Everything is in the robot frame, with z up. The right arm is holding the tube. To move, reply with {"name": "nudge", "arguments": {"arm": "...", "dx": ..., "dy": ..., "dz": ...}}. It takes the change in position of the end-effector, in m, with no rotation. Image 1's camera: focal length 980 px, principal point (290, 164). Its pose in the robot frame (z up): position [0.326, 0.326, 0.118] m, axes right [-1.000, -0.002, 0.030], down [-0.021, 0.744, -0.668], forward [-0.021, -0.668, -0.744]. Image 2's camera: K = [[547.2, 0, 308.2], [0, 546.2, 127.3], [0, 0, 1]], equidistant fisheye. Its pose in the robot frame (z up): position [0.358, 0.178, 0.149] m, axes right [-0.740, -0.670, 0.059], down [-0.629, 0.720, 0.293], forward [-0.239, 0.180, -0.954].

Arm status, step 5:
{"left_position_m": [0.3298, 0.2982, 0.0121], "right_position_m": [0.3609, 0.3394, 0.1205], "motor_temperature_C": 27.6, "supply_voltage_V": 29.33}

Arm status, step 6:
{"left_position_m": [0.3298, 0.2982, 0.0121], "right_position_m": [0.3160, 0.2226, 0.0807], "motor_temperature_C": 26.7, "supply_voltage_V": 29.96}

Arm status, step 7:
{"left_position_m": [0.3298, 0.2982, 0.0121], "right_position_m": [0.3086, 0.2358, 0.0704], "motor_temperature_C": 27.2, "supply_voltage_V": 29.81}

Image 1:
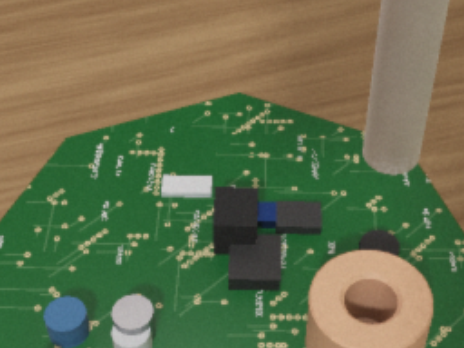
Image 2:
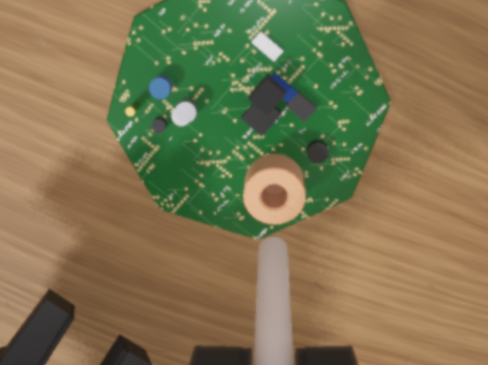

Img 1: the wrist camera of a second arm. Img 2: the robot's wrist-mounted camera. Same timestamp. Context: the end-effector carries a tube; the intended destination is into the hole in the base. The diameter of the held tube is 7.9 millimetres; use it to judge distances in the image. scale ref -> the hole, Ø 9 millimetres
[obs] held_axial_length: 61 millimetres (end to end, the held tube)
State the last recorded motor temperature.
27.2 C
